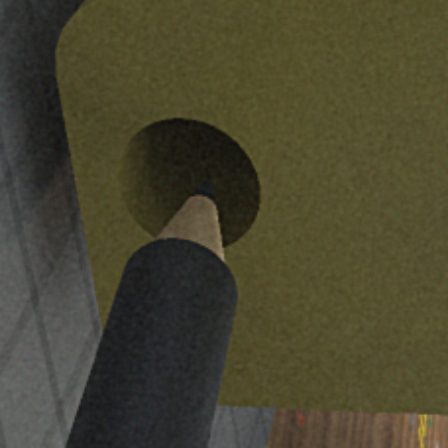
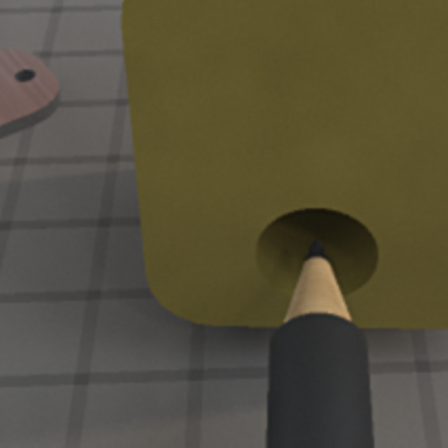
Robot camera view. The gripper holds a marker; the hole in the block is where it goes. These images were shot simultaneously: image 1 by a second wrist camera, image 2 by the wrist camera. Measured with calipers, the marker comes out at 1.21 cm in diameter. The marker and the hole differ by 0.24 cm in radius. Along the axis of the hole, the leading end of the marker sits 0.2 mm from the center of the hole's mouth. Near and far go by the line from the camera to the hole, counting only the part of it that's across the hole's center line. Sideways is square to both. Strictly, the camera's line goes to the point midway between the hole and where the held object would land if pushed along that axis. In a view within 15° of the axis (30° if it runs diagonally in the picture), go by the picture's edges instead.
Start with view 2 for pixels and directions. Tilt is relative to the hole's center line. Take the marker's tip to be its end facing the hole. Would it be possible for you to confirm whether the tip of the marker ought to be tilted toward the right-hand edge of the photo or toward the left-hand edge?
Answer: It ought to be tilted toward the right-hand edge.
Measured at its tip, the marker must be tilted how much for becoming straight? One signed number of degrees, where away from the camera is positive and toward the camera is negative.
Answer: -5°
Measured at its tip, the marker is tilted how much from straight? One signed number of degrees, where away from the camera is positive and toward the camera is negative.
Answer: +5°
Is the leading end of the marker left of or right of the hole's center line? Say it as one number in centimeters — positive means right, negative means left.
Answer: -0.01
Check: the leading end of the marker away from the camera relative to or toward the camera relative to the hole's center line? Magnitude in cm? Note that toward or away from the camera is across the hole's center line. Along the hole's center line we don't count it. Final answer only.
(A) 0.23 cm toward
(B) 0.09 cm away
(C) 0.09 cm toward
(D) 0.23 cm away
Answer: A
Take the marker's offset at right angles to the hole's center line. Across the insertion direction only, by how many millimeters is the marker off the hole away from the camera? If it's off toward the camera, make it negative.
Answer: -2.3 mm
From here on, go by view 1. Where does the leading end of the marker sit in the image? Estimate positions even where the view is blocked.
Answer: [206, 185]
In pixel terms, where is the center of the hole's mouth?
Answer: [188, 185]
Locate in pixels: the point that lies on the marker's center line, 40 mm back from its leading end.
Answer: [145, 416]
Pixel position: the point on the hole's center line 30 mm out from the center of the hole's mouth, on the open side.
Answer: [116, 337]
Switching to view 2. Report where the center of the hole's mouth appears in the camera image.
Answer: [316, 255]
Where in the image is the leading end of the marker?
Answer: [316, 243]
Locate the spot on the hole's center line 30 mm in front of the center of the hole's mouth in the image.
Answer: [311, 436]
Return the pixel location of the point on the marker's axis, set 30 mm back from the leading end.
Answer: [319, 409]
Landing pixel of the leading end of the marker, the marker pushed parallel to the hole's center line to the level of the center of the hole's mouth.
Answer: [316, 242]
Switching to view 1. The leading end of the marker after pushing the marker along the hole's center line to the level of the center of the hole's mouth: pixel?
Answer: [207, 185]
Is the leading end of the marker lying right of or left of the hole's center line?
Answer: Right
